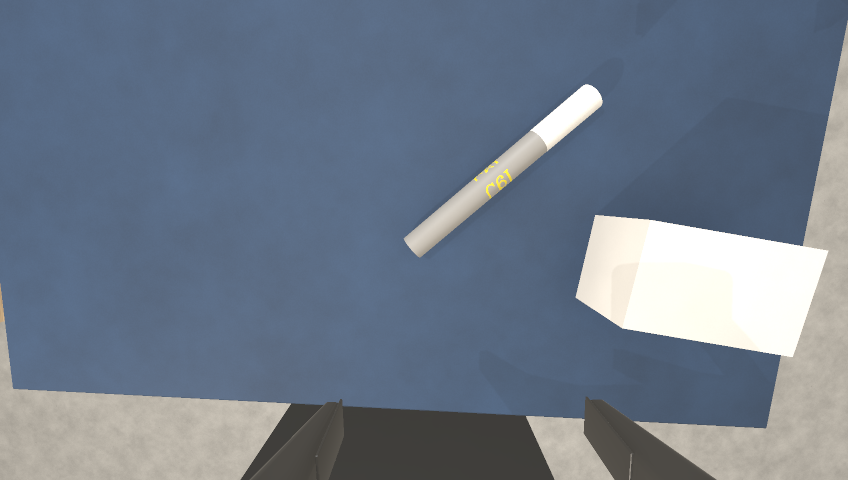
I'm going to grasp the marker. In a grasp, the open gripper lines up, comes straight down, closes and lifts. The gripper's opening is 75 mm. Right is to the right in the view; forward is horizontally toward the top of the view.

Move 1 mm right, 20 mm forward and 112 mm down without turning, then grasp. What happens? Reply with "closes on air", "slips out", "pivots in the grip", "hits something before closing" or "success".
closes on air
